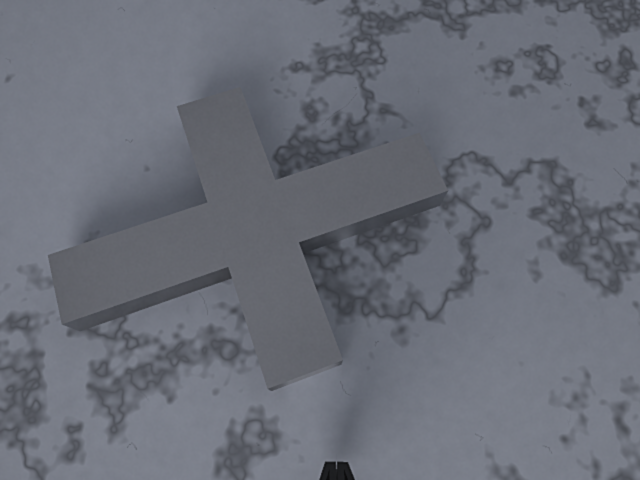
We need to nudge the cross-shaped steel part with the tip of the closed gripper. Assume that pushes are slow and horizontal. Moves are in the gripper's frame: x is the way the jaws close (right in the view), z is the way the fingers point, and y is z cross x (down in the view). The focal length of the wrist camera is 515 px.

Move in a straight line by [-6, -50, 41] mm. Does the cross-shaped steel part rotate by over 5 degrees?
Yes

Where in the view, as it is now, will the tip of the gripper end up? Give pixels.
[316, 240]

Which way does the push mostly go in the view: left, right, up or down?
up

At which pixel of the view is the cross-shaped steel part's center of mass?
[254, 229]

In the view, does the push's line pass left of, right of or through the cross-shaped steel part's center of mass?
Right of it
